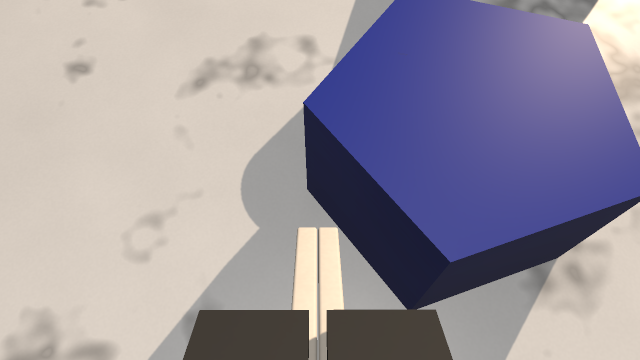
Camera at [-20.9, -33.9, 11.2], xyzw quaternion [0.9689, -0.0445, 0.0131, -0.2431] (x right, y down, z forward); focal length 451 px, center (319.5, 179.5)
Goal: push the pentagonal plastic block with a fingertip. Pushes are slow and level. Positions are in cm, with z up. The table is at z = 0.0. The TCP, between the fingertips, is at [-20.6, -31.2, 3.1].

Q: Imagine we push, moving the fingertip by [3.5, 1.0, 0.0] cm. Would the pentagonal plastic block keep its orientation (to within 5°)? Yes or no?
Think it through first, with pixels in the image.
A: The push goes from [317, 257] to [484, 194].
In the image, it goes mostly right.
The center of mass is at [453, 150]. Projected to the push's height, it's at [466, 124].
The push's line passes below the center of mass.
Pushing right, below the center of mass, turns it counterclockwise.
Answer: No

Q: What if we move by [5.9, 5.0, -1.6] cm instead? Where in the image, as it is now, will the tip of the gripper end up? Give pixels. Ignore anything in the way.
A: [513, 87]
